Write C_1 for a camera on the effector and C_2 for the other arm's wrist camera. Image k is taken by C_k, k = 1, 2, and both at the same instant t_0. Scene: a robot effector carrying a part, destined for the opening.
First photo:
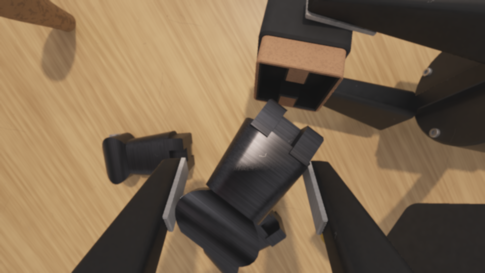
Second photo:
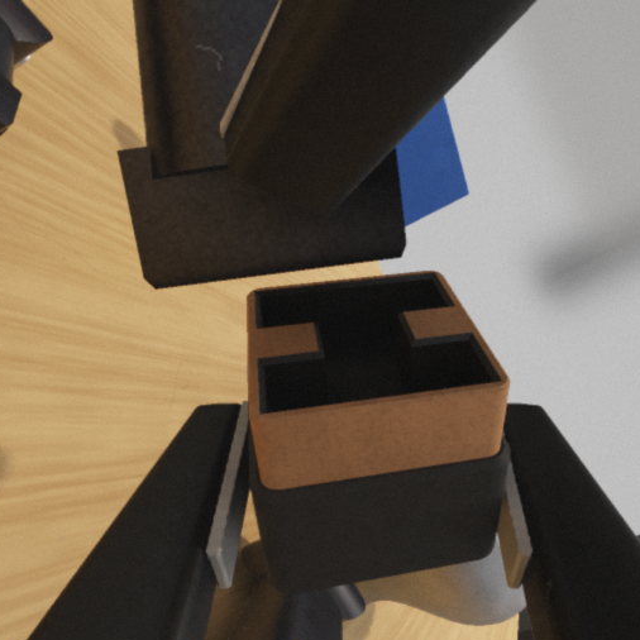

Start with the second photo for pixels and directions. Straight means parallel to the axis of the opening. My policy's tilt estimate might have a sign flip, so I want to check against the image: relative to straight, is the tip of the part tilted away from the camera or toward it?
The tip is tilted toward the camera.
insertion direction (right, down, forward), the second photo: [0.02, 0.82, 0.57]
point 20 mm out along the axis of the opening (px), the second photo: [359, 189]
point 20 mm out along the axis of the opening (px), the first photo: [283, 134]
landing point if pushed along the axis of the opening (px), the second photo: [302, 347]
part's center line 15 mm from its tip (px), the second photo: [274, 135]
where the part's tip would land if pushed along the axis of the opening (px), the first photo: [292, 100]
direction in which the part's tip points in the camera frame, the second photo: [0.13, 0.97, 0.20]
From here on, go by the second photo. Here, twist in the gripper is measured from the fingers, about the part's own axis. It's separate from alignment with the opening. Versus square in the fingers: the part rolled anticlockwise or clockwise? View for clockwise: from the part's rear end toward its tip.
clockwise
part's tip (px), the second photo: [294, 265]
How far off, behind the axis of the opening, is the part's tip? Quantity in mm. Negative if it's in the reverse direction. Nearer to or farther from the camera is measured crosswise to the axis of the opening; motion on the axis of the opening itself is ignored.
-3.0
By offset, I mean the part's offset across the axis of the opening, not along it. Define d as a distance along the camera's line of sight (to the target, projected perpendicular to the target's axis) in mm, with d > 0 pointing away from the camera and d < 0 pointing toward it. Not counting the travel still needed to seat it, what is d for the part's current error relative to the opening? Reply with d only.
-3.0
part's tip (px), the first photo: [288, 124]
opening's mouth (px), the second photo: [362, 330]
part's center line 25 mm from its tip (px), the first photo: [254, 170]
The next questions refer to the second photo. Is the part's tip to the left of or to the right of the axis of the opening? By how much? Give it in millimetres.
8.3 mm left
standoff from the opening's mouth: 12.0 mm
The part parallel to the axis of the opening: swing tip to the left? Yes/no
yes
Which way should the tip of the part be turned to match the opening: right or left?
Left
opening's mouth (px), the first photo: [291, 90]
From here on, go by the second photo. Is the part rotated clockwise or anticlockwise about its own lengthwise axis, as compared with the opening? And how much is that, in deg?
9 degrees clockwise
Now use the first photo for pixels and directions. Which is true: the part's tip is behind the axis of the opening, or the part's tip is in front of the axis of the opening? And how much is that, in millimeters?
8.7 mm behind
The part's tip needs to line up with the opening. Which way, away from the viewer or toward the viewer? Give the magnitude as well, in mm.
8.7 mm toward
